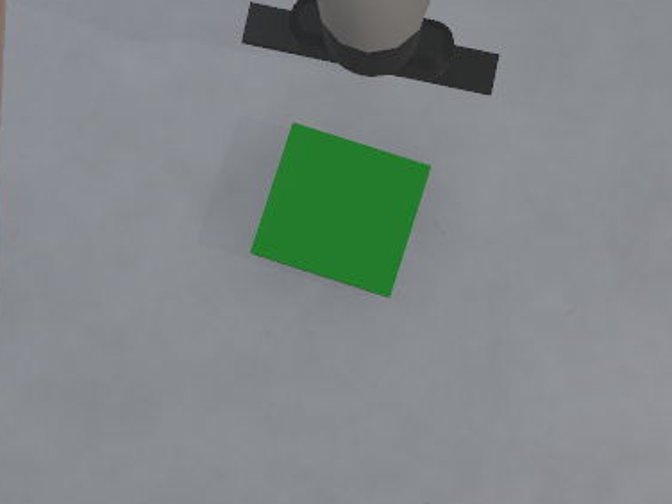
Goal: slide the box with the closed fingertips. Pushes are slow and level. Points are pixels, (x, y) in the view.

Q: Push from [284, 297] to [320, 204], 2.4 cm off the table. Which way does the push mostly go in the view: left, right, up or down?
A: up

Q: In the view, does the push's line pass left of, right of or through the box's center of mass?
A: Left of it

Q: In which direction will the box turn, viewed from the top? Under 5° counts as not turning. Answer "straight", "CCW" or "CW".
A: CW
